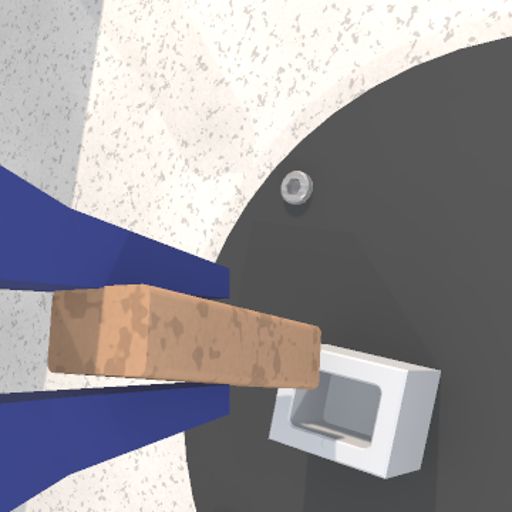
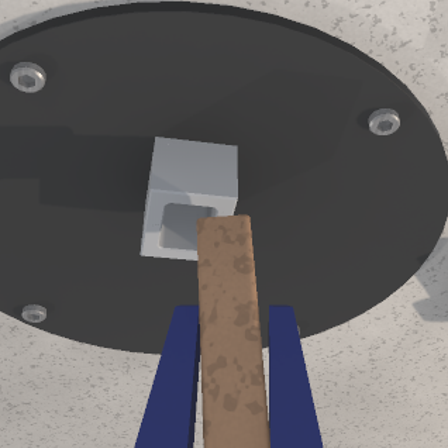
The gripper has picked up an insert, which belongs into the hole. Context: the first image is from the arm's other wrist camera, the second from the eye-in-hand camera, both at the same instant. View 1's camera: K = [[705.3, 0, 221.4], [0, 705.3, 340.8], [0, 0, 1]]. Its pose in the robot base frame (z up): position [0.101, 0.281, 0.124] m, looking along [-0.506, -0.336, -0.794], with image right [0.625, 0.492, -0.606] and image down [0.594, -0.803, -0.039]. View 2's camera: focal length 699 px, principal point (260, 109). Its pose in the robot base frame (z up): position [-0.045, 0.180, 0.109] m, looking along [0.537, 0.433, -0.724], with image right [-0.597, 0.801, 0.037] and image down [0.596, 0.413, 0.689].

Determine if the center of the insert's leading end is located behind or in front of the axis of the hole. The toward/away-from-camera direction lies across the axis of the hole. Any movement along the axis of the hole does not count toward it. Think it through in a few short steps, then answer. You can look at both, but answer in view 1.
View 1: tip at (277, 356), hole at (332, 406)
View 2: tip at (224, 238), hole at (186, 229)
Let g be the gap along the axis, d the offset away from view 1's camera, and s the offset downward in view 1
s ≈ -8.4 mm
In view 1 it looks 8.3 mm out along the axis: 0.48 g + 0.88 d + 0.06 s = 8.3
In view 2 it looks 1.5 mm out along the axis: 0.8 g - 0.59 d + 0.09 s = 1.5
Solving: g = 7.3 mm, d = 6.0 mm
Final answer: behind
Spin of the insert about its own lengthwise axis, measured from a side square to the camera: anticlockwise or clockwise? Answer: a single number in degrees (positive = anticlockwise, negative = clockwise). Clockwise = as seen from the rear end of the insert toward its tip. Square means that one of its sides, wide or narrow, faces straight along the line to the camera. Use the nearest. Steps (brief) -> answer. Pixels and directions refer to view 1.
Across its tip, its midline runs from (276, 387) to (279, 326)
Square to the camera, that would run from (273, 387) to (282, 326)
So it's rolled about 6° anticlockwise
Final answer: +6
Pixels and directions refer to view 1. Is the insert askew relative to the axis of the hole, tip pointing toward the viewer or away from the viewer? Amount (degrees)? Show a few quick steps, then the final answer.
If it were straight, the insert would be seen about 33° from end-on
It's seen about 29° from end-on
Its rear end leans 33 - 29 = 4° toward the viewer, so its tip points away from the viewer
Final answer: away, 4 degrees
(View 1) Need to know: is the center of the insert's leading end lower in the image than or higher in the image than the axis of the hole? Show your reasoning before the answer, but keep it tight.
Tip at (277, 356), hole at (332, 406)
Gap along the axis ≈ 7.3 mm
Pushed straight in, it lands at (300, 357)
Its miss has a component of 49.3 px toward the top of the picture
Scale that way ≈ 5.85 px/mm
Offset = 49.3 / 5.85 = 8.4 mm
Final answer: higher
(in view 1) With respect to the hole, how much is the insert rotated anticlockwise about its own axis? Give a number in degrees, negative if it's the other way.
+11
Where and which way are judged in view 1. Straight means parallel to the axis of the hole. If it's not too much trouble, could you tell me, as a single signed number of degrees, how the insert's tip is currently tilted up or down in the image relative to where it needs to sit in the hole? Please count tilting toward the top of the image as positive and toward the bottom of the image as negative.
-3°
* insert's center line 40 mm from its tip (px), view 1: (114, 332)
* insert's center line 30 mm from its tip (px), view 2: (233, 389)
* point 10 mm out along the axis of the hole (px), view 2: (185, 269)
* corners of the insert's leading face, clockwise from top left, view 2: (196, 218), (249, 214), (250, 256), (200, 260)
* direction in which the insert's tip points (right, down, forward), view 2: [-0.09, -0.73, 0.68]
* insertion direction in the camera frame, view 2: [-0.04, -0.69, 0.72]
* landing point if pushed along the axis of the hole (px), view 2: (224, 209)
